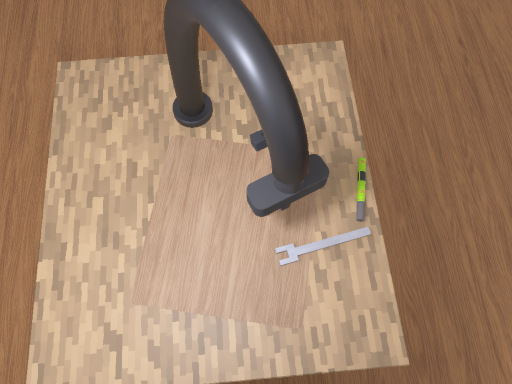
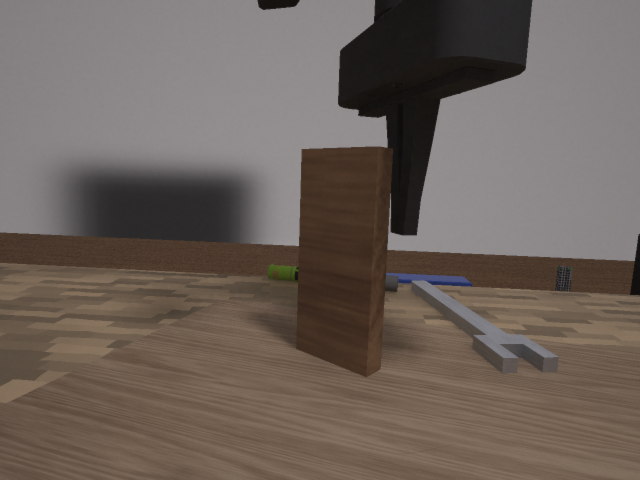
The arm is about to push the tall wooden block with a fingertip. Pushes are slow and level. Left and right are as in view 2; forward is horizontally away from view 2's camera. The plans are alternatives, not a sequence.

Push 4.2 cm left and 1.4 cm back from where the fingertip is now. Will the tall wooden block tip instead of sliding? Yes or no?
Yes

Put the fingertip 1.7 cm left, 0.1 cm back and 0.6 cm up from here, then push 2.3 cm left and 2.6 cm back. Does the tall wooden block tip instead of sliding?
Yes.

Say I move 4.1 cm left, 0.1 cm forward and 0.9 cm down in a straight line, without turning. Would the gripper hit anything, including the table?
Yes.
